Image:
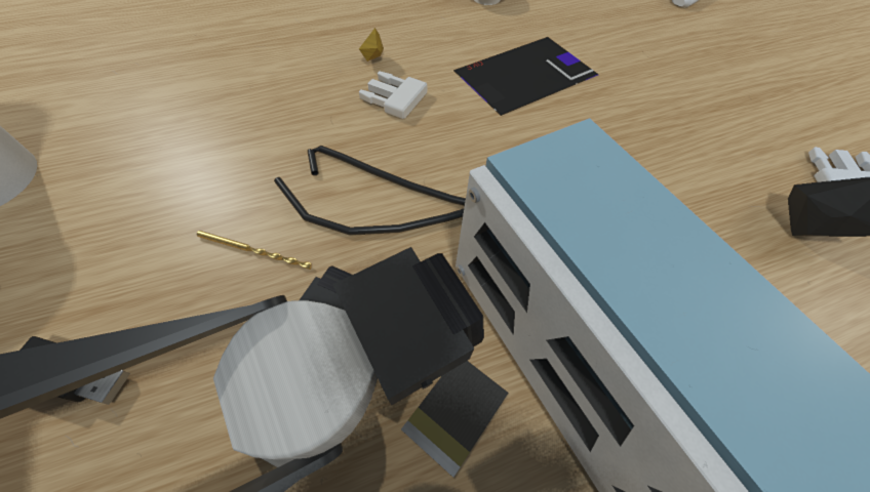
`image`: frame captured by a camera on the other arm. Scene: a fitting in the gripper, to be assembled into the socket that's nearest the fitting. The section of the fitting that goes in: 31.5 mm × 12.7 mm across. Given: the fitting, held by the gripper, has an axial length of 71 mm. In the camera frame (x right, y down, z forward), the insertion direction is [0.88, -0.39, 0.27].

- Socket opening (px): [502, 262]
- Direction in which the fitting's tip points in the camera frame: [0.87, -0.42, 0.26]
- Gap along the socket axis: 17 mm
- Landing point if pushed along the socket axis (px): [506, 268]
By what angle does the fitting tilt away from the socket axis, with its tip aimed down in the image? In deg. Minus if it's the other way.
-2
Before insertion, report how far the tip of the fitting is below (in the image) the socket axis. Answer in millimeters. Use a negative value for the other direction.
2
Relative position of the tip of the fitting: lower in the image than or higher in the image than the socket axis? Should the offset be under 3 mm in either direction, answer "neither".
neither
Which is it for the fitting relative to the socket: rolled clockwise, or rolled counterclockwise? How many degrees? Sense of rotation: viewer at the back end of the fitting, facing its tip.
Clockwise, 2°
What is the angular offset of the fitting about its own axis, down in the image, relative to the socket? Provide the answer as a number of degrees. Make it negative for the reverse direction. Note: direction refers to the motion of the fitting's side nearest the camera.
2
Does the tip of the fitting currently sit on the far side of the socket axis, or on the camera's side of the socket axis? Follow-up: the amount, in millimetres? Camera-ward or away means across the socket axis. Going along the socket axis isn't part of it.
Camera's side, 1 mm
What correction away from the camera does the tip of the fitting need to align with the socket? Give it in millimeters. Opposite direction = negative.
1
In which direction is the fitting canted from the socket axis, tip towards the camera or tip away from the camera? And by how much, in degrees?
Towards, 1°
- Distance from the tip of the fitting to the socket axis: 3 mm
